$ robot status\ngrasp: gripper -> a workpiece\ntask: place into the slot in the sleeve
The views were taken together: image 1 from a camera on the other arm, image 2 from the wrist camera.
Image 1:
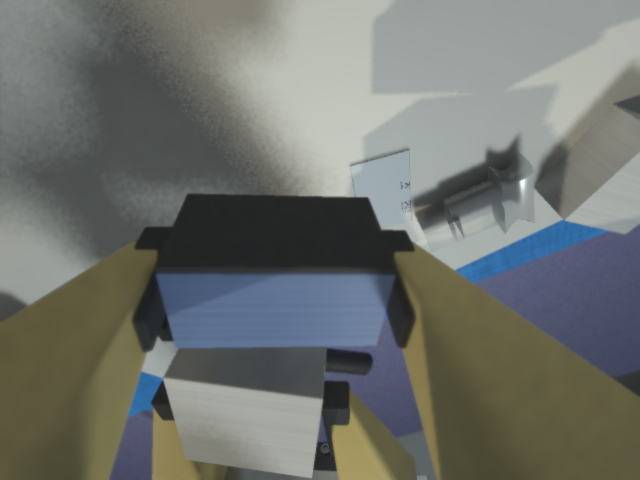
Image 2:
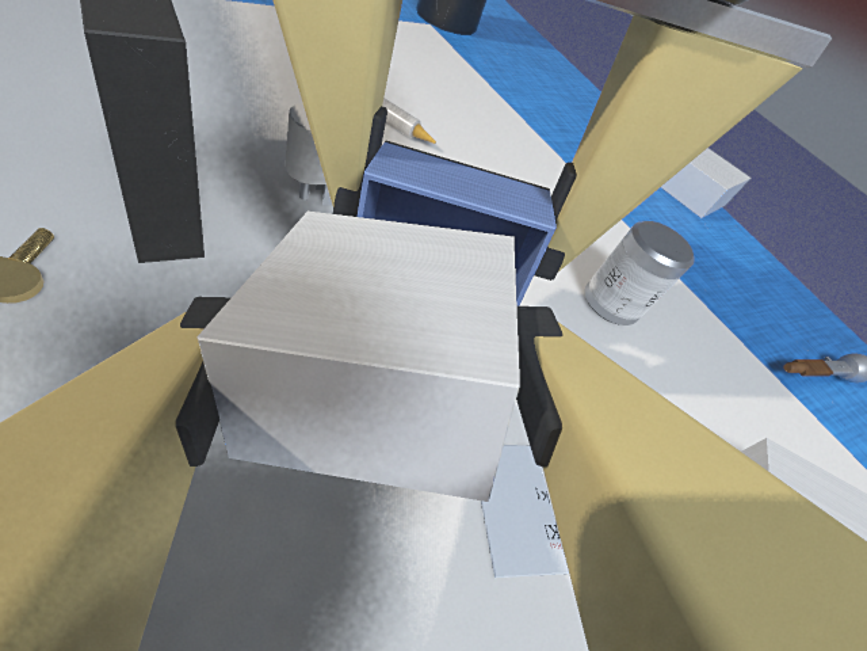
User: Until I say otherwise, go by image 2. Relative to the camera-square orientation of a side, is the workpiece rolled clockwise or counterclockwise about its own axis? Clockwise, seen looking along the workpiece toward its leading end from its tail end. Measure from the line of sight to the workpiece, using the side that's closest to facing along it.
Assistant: counterclockwise
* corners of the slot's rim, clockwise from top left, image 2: (368, 179), (548, 231), (509, 316), (353, 271)
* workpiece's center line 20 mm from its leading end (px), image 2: (388, 326)
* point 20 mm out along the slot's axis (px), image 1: (278, 349)

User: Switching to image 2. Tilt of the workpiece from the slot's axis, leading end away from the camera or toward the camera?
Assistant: away

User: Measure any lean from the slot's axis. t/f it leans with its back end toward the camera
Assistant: true
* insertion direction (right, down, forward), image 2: [0.15, -0.61, 0.77]
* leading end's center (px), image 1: (253, 350)

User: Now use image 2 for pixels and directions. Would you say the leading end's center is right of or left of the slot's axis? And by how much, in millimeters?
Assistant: 7.5 mm left

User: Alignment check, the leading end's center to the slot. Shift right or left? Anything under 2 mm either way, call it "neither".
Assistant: right

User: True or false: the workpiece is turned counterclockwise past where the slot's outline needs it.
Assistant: True

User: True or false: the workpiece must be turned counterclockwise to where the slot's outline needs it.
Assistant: False
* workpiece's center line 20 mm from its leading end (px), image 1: (254, 390)
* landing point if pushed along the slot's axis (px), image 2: (417, 239)
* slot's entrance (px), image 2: (444, 252)
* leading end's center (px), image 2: (405, 276)
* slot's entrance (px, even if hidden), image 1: (278, 303)
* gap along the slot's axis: 18.1 mm

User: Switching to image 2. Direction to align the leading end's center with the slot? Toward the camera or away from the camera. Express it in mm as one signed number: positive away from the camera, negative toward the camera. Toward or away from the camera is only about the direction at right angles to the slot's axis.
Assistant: +1.7

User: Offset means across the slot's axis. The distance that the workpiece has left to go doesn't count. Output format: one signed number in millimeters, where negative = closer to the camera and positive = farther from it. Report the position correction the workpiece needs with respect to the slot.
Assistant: 1.7
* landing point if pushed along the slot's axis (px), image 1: (250, 307)

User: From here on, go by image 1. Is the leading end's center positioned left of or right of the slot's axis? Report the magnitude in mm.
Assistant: 7.6 mm left
